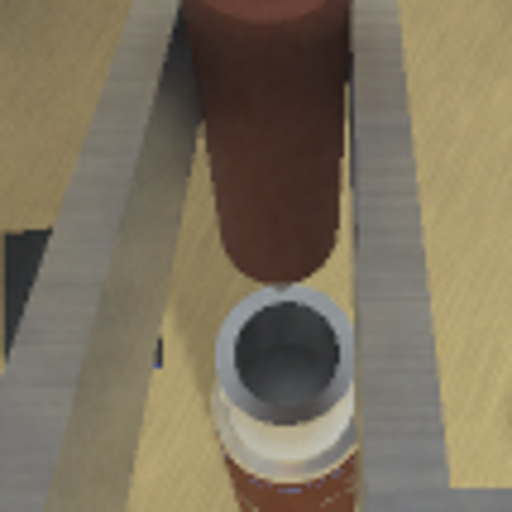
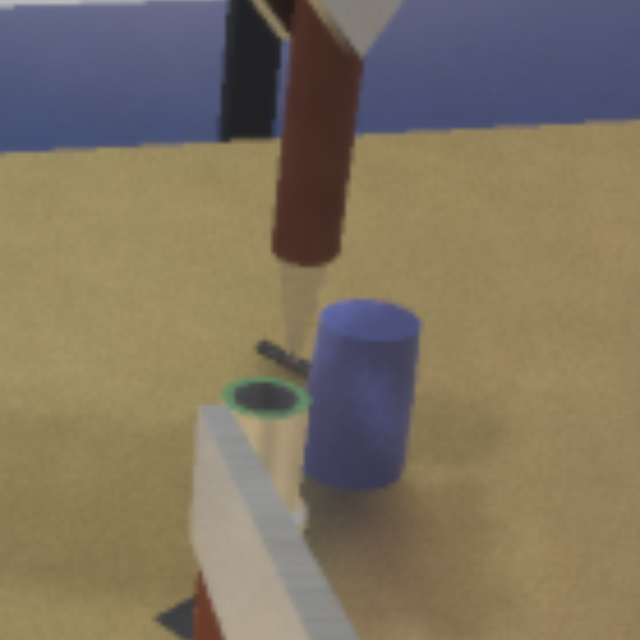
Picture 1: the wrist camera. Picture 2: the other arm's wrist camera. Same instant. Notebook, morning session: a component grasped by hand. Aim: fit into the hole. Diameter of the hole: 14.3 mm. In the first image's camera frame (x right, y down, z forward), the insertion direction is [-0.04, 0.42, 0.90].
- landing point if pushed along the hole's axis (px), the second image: (289, 386)
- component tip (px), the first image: (282, 284)
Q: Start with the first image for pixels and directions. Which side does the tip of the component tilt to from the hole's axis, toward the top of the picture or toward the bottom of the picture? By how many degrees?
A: 0 degrees
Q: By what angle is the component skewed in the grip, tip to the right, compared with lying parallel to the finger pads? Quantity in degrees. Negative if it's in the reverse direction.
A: -1
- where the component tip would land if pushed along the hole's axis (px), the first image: (283, 297)
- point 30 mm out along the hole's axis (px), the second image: (278, 269)
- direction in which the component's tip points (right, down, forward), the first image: [-0.06, 0.42, 0.91]
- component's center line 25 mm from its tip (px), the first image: (279, 229)
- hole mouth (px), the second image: (265, 397)
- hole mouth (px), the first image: (286, 353)
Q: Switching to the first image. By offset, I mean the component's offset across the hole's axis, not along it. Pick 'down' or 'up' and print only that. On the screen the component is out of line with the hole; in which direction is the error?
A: up
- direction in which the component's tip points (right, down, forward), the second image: [0.00, 0.84, 0.54]
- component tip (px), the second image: (292, 360)
